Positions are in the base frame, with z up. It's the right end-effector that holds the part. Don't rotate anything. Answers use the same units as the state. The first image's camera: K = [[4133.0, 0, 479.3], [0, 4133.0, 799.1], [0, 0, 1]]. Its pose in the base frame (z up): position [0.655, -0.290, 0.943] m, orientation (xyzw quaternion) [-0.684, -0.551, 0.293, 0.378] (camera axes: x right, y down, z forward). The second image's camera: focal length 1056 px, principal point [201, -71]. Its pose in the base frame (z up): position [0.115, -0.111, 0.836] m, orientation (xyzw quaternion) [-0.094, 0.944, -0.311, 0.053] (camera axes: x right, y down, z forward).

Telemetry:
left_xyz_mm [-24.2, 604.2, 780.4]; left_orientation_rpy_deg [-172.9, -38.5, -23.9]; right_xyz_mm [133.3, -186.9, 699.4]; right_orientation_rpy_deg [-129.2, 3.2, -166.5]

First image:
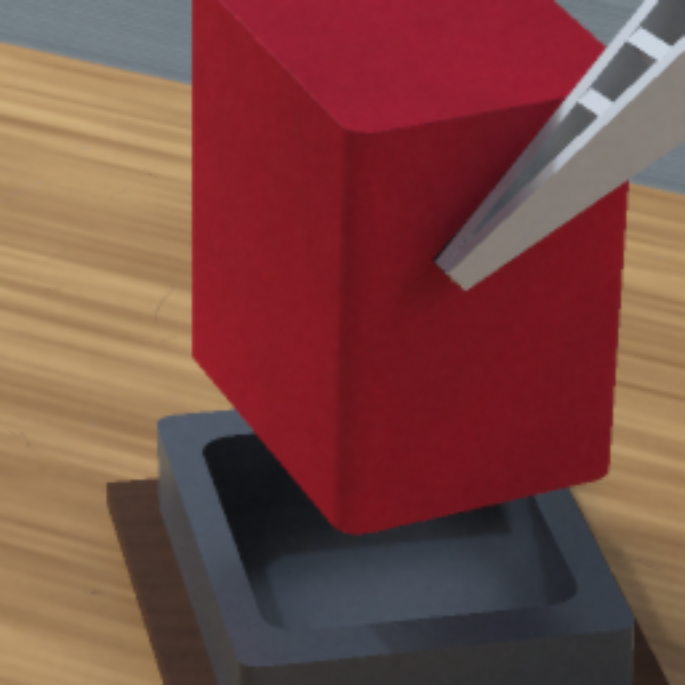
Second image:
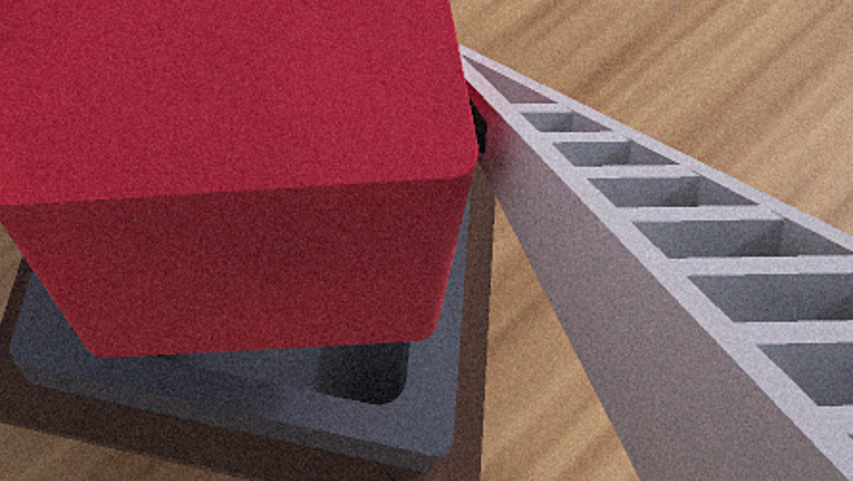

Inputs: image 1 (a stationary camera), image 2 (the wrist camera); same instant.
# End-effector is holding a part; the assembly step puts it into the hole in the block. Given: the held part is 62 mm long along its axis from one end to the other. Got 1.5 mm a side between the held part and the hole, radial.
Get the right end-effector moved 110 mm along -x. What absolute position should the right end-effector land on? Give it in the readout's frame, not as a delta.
[23.3, -186.9, 699.4]
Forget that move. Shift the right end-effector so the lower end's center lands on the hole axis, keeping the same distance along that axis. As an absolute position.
[133.6, -188.7, 699.4]
